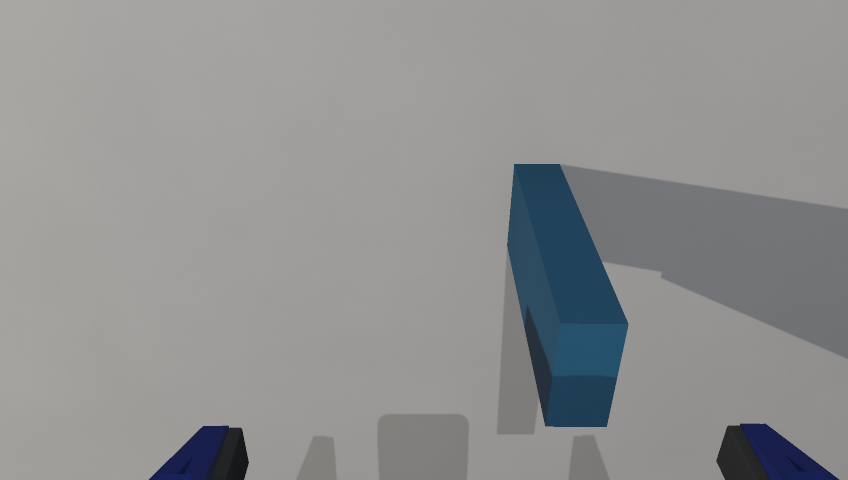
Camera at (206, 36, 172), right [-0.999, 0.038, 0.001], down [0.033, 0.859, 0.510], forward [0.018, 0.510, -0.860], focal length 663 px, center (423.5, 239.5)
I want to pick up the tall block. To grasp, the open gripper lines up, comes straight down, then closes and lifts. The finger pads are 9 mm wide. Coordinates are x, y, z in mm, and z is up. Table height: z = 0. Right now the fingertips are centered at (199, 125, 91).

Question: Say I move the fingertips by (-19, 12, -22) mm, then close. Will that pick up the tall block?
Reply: Yes.

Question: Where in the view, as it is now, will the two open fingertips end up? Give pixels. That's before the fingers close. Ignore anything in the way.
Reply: (370, 399) and (759, 398)

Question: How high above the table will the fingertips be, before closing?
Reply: 69 mm

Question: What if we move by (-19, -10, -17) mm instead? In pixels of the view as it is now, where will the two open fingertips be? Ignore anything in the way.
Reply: (357, 332) and (795, 330)

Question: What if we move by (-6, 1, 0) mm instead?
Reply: (283, 446) and (756, 444)
